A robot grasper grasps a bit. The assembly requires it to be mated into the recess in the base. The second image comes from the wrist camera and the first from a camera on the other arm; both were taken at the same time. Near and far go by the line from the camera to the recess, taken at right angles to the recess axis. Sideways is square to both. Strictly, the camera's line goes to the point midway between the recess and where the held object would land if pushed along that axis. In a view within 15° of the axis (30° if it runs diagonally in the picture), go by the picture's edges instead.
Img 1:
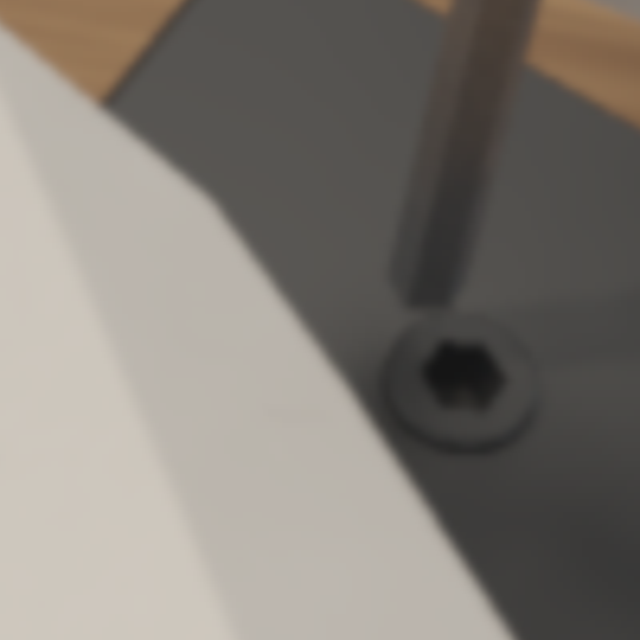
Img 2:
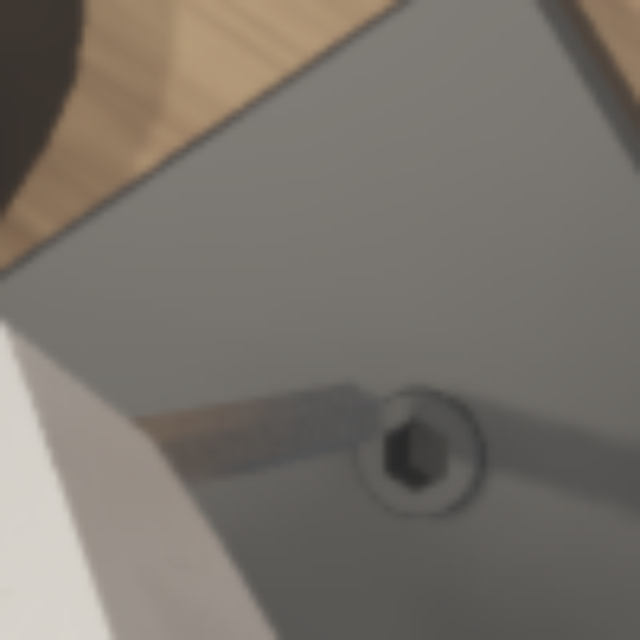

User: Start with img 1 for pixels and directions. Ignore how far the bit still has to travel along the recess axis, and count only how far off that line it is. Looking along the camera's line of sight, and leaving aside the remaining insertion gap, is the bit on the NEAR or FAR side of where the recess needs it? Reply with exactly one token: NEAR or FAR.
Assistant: FAR

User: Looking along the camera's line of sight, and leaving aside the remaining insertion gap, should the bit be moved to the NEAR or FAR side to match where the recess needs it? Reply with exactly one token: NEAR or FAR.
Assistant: NEAR

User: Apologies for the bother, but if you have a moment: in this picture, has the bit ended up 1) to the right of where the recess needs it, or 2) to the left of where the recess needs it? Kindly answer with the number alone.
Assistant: 2

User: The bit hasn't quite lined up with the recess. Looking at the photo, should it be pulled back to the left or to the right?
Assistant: It should be pulled back to the right.

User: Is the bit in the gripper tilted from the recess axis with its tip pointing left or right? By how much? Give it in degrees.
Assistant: Right, 3°

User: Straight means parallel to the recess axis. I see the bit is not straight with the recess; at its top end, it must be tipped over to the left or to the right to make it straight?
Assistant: It must be tipped to the right.
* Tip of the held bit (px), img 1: [425, 283]
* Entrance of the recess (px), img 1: [463, 375]
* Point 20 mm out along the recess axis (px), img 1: [527, 220]
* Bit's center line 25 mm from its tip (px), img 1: [478, 70]
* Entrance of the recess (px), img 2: [415, 455]
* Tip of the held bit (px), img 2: [353, 415]
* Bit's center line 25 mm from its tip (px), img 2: [203, 445]
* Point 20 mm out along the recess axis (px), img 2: [324, 491]
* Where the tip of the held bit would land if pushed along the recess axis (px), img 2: [386, 404]
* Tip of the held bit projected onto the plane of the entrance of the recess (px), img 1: [403, 339]

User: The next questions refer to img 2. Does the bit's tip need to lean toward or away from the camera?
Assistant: It needs to lean away from the camera.
